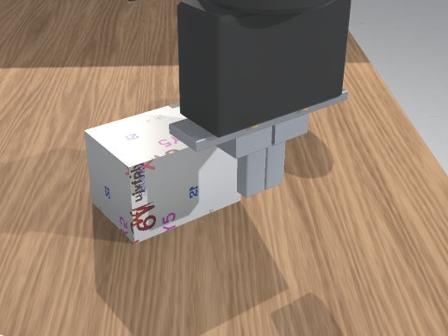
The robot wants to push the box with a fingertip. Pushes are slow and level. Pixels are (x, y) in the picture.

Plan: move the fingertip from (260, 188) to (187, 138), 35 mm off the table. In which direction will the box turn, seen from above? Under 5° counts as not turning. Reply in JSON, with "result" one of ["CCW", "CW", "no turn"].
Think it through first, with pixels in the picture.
In the picture, it goes mostly left.
The center of mass is at (164, 166). Projected to the push's height, it's at (164, 153).
The push's line passes above the center of mass.
Pushing left, above the center of mass, turns it counterclockwise.
Answer: {"result": "CCW"}
